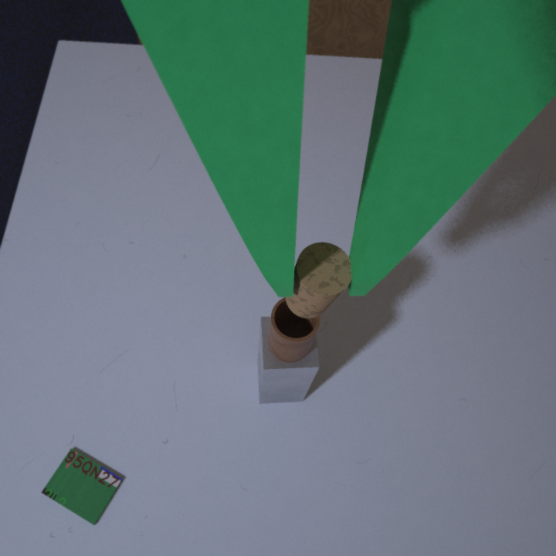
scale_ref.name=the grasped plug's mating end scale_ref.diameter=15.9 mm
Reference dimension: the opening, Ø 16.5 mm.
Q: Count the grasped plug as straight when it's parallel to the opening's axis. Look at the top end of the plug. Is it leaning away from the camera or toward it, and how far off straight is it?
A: Toward the camera, 2 degrees
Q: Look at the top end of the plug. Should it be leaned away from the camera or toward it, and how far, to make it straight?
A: Away from the camera, 2 degrees
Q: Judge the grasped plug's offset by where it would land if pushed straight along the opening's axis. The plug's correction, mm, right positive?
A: -2.2 mm
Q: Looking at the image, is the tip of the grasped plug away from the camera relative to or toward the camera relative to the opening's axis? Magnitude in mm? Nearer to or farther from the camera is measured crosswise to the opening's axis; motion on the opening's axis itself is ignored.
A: 1.6 mm toward
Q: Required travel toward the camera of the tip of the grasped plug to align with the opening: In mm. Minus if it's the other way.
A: -1.6
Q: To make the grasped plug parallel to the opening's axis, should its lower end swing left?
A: No
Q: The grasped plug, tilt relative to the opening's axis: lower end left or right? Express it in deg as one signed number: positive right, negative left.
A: -6
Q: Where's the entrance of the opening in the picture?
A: [295, 317]
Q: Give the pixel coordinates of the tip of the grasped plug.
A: [307, 297]
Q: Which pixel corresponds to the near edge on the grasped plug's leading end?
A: [301, 317]
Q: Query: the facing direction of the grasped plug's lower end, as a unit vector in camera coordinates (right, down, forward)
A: [-0.15, 0.37, 0.92]
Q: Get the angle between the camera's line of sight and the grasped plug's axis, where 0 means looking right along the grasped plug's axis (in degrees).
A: 23
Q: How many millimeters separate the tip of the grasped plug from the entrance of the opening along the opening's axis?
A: 25.3 mm
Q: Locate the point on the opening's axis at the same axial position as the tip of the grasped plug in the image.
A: [302, 291]
